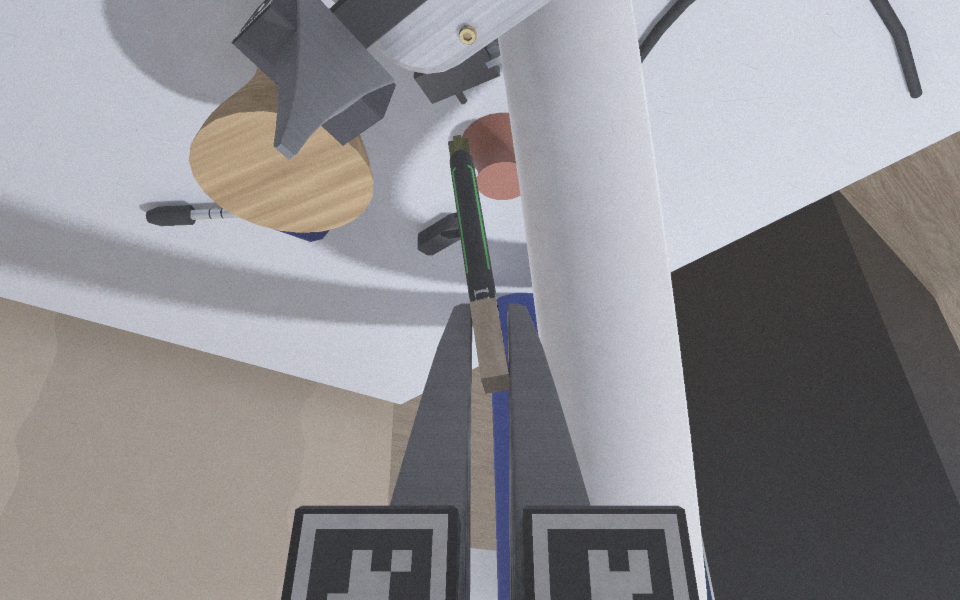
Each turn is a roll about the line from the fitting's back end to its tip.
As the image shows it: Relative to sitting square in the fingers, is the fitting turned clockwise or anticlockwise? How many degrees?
Anticlockwise, 6°
